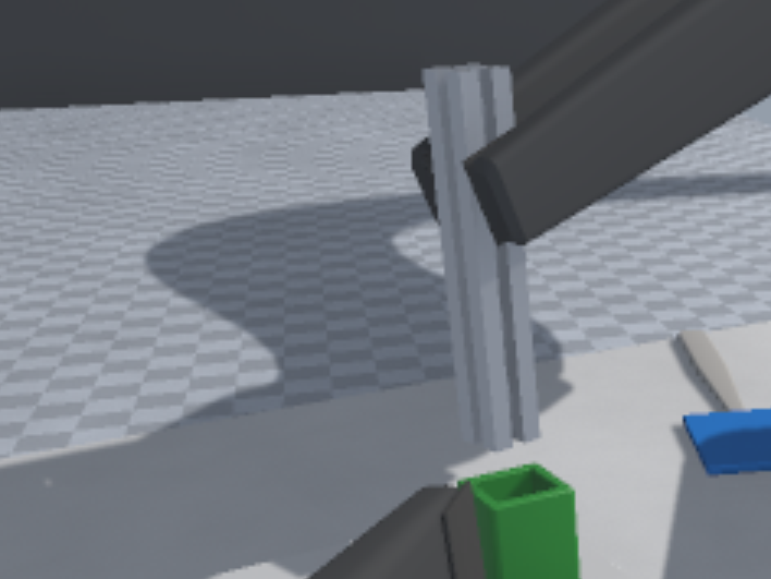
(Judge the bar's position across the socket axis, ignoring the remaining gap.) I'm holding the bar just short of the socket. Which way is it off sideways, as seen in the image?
Left.
